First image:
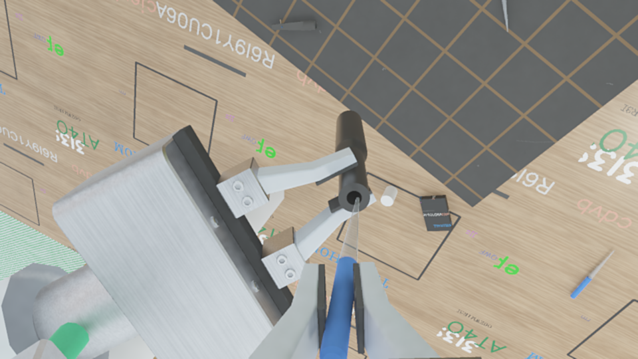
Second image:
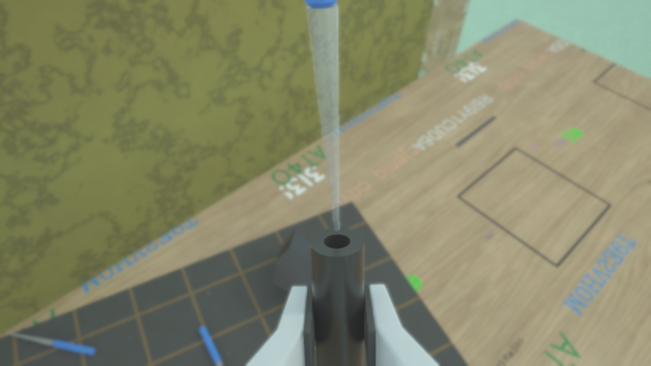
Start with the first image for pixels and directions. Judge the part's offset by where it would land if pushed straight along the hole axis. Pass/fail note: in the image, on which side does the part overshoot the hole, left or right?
Right
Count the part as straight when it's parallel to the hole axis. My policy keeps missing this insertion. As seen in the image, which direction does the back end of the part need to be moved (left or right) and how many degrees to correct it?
Right, 5 degrees
